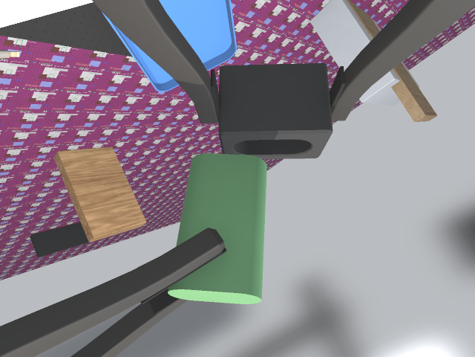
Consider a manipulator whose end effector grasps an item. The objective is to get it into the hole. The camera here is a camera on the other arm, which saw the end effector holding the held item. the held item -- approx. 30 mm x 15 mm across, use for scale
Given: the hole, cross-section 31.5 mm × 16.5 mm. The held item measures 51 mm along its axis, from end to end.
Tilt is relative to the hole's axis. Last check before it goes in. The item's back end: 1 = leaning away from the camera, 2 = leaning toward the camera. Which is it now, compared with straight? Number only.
2
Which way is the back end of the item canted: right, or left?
It's canted left.
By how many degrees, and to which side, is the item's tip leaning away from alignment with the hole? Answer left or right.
4 degrees, right
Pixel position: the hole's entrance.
(272, 148)
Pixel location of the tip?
(229, 165)
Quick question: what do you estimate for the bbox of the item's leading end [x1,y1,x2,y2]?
[191, 153, 266, 176]
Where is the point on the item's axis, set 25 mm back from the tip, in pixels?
(222, 223)
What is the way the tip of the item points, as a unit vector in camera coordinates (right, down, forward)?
[0.07, -0.85, 0.51]
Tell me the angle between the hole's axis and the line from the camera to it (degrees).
68
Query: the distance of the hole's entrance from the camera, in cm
13.7 cm
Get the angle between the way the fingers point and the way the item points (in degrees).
52
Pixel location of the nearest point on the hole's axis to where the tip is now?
(272, 165)
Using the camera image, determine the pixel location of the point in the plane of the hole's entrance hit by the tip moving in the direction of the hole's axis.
(229, 148)
